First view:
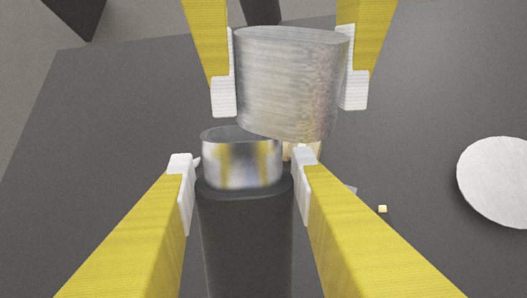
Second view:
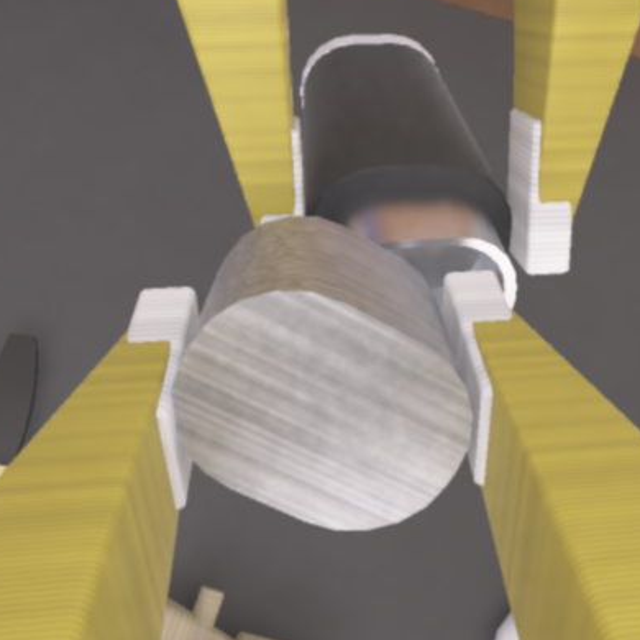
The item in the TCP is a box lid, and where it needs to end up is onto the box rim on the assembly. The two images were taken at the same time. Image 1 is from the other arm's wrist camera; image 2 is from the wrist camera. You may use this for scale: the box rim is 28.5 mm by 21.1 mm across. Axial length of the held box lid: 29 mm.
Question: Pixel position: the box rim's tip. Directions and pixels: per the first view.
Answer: [241, 132]
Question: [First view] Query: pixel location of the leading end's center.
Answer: [284, 121]
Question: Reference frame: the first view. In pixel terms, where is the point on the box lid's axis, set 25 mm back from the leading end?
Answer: [290, 46]
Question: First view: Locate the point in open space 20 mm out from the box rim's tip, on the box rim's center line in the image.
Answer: [238, 73]
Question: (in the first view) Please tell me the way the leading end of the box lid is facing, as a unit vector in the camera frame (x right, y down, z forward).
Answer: [-0.02, 0.85, 0.52]
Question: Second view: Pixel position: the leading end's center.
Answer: [326, 315]
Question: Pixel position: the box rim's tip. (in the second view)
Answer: [424, 298]
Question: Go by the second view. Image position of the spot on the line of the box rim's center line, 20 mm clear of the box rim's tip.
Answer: [447, 383]
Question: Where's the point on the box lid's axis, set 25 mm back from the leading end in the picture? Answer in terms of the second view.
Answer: [324, 402]
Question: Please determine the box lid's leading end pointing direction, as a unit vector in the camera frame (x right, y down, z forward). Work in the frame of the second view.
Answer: [-0.06, -0.34, 0.94]
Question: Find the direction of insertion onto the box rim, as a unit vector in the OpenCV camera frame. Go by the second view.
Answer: [-0.10, -0.52, 0.85]
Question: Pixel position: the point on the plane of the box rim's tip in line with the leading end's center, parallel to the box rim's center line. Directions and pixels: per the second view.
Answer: [326, 302]
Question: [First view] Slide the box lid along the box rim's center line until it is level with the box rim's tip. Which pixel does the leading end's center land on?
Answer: [284, 130]
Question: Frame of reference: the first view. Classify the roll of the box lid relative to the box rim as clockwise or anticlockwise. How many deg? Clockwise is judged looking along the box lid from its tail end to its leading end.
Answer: clockwise, 31.8 degrees
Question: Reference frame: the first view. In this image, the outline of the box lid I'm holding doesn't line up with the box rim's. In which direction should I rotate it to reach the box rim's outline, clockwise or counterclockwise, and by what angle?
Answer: Counterclockwise, 31.8°.
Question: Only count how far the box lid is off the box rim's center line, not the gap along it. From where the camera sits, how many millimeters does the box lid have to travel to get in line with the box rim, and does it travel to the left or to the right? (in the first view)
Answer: 15 mm, to the left
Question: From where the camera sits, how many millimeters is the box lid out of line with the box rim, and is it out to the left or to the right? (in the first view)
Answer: 15 mm, to the right
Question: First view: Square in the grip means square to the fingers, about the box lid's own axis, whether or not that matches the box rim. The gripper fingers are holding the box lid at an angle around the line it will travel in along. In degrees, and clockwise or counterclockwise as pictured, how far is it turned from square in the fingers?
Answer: 32.0 degrees, clockwise
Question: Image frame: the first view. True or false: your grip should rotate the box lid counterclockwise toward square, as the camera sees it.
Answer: True
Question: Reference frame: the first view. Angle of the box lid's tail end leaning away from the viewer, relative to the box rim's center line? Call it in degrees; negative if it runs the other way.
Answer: -11.4
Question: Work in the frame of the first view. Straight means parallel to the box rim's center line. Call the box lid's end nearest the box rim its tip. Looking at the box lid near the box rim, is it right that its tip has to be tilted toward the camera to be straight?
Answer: Yes
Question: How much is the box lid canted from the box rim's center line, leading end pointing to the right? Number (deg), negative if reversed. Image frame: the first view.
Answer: -2.8
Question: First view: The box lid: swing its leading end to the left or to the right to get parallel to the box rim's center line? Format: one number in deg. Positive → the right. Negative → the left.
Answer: 2.8
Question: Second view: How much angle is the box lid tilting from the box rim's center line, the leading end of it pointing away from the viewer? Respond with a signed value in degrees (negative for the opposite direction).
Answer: 11.7
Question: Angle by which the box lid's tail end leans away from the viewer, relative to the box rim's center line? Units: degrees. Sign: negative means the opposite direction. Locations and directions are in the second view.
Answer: -11.7
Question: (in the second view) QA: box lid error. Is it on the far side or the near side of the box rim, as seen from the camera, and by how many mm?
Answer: Near side, 2 mm
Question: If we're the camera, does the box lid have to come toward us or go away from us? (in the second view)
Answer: away from us
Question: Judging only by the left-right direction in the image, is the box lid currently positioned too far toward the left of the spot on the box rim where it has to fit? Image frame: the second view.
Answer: Yes
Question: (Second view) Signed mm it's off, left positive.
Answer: 15 mm
